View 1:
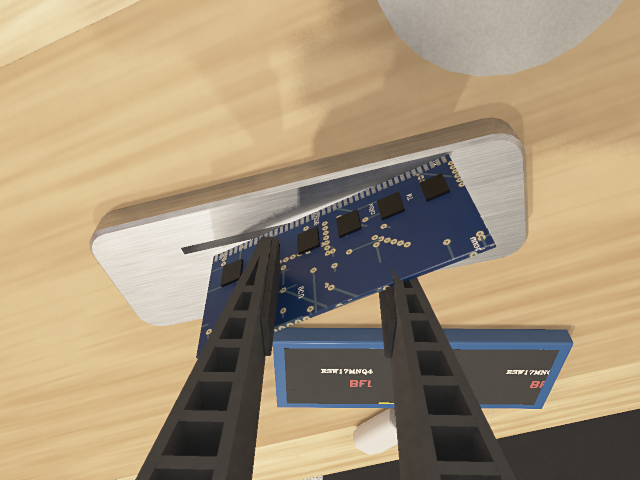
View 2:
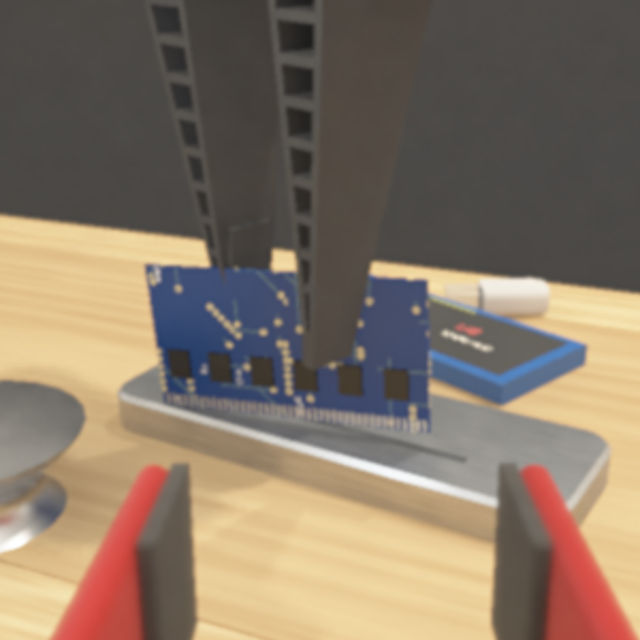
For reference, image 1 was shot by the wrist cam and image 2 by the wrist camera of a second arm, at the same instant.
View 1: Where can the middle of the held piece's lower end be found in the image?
(325, 209)
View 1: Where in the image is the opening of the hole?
(299, 224)
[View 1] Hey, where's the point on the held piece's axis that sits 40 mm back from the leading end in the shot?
(333, 291)
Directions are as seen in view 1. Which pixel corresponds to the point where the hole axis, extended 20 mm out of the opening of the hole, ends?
(297, 262)
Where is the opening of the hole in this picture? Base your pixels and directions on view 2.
(331, 424)
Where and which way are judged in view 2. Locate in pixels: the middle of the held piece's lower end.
(291, 417)
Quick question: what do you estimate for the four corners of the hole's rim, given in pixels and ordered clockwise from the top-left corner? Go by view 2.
(212, 396), (218, 392), (466, 457), (462, 462)
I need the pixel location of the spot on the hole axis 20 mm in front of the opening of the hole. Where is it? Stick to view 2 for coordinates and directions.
(330, 364)
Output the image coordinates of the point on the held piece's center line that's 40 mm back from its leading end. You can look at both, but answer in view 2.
(280, 291)
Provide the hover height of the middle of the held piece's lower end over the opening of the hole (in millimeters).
2.4 mm
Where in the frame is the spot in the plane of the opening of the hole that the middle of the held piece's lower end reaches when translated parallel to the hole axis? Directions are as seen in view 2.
(291, 423)
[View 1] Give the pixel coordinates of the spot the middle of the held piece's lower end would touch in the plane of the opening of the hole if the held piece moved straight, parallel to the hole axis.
(325, 205)
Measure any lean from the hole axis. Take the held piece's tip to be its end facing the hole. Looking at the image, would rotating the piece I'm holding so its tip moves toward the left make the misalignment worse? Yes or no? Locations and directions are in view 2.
No
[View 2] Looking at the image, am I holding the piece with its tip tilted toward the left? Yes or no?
No
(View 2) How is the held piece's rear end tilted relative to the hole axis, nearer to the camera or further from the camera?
further
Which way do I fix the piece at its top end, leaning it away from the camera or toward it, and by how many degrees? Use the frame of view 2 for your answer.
Toward the camera, 2°
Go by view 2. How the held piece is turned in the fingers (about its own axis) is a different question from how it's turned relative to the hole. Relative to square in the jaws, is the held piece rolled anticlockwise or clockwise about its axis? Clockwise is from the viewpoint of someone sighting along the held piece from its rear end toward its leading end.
anticlockwise
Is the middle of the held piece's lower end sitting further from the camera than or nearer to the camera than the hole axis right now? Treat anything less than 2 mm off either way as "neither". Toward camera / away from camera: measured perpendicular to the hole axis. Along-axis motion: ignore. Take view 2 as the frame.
neither
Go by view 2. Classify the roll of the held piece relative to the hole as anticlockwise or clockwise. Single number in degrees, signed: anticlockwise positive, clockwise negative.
10
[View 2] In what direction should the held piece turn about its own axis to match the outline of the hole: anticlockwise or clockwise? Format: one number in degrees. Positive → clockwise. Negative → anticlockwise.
10
